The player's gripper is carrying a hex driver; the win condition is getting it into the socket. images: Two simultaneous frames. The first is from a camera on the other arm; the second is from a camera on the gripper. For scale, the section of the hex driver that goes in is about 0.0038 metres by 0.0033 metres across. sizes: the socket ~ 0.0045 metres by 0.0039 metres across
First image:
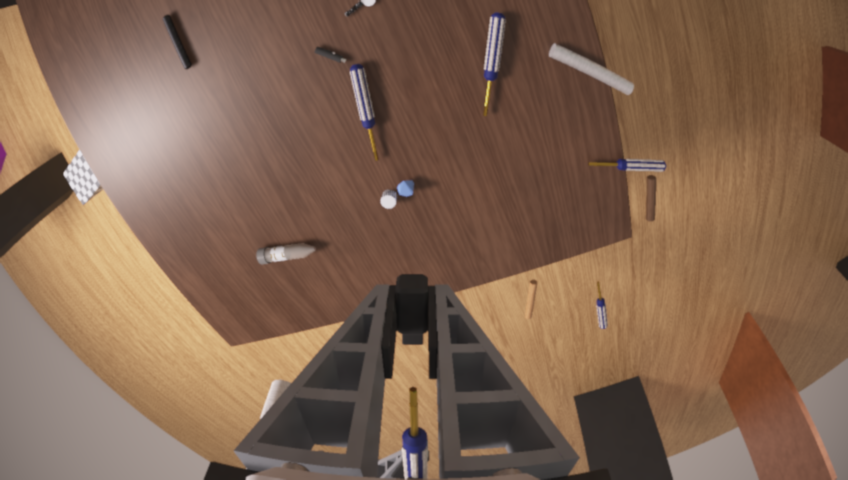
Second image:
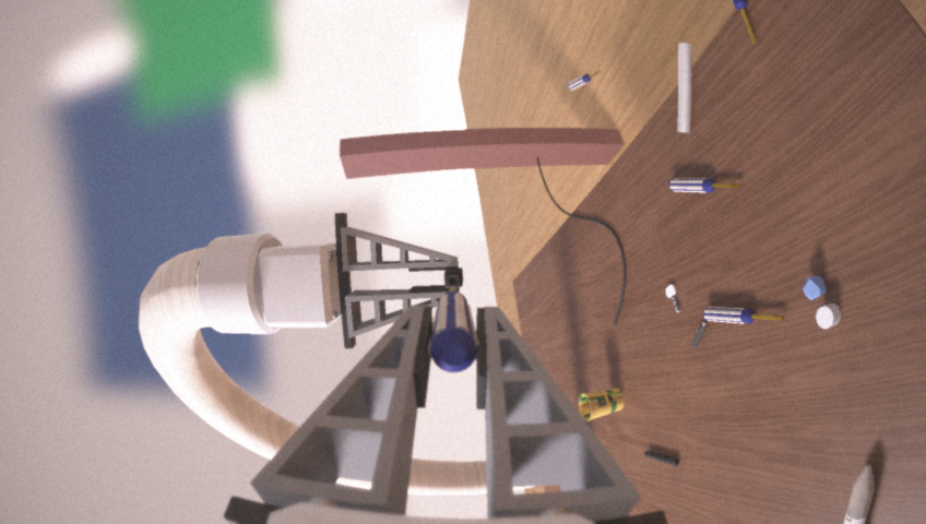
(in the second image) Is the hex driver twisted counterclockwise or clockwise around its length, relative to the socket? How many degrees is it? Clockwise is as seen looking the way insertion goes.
Can't tell exactly from this view: somewhere between 14 deg clockwise and 21 deg counterclockwise. I'd look again from closer, or from another side.

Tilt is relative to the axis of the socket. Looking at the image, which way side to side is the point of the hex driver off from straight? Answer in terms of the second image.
Left

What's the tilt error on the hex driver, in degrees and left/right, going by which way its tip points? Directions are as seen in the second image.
2° left

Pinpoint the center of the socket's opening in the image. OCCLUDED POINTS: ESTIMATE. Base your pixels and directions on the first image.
(413, 338)

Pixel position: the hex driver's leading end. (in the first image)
(413, 389)

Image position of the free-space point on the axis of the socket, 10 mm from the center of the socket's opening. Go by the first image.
(413, 358)

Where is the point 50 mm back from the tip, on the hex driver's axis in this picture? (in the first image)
(415, 448)

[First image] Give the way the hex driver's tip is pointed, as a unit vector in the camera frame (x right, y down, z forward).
[0.00, -0.89, -0.46]

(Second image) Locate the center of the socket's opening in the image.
(453, 280)

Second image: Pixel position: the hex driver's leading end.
(452, 290)

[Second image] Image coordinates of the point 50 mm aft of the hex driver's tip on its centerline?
(453, 312)

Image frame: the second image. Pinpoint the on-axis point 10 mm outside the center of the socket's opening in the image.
(452, 283)

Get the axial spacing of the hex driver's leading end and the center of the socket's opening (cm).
2.90 cm

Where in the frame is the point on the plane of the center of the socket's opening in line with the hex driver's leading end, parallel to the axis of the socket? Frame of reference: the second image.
(454, 281)

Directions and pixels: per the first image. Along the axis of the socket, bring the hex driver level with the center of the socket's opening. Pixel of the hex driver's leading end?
(411, 336)
